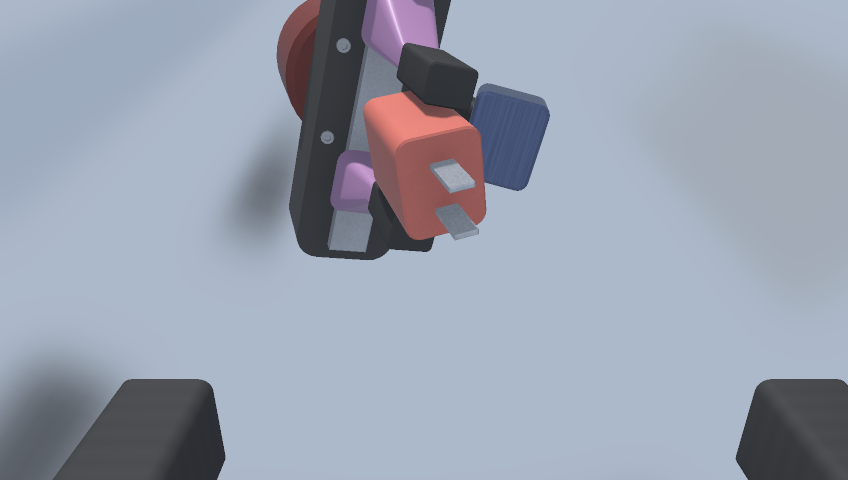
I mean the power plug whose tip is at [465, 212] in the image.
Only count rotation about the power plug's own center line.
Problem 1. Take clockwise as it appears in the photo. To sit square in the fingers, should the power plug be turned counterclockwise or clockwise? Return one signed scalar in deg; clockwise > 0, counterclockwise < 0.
21
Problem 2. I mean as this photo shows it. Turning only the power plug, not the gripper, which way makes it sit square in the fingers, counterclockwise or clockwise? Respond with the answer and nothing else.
clockwise
